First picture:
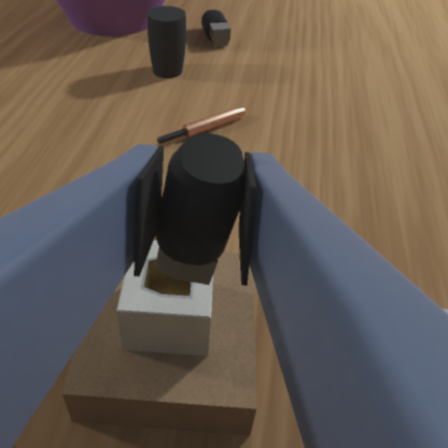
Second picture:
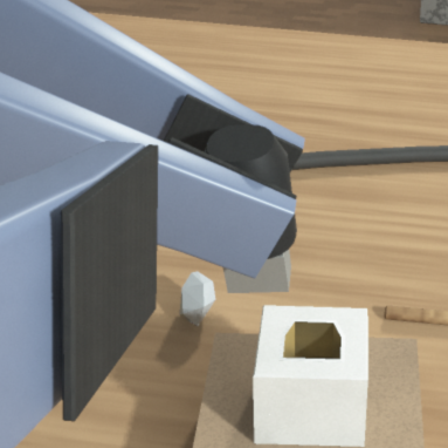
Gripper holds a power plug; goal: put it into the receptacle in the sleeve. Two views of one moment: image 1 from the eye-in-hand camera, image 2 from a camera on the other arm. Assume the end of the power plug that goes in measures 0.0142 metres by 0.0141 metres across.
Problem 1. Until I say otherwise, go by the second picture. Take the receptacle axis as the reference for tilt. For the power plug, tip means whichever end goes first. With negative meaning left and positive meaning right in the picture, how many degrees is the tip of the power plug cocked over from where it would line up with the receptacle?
6°

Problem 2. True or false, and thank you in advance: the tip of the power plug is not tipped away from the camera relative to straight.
False

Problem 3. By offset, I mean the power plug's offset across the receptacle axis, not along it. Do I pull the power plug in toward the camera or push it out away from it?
Push it out away from the camera, 5 mm.

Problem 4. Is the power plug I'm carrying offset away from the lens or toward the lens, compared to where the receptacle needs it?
It's offset toward the lens.
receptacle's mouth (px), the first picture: (168, 275)
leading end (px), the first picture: (184, 257)
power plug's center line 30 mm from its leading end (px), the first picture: (205, 182)
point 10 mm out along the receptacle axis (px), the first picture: (168, 254)
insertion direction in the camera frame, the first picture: [-0.03, 0.77, 0.64]
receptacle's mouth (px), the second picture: (313, 340)
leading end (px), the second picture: (261, 271)
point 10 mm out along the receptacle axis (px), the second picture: (313, 308)
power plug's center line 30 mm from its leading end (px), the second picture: (245, 172)
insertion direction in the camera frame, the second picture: [-0.04, 0.86, 0.51]
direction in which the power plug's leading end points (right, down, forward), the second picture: [0.05, 0.77, 0.63]
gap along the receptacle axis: 25 mm
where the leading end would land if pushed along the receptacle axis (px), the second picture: (262, 353)
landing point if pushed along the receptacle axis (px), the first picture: (184, 310)
